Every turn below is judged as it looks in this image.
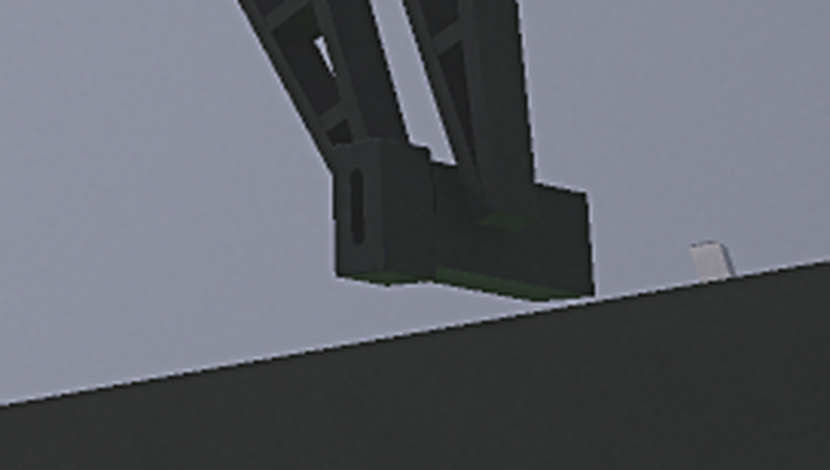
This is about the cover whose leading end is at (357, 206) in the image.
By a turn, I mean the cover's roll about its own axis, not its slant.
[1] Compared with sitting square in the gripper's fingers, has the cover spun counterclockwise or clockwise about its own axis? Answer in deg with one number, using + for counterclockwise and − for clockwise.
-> -18.0
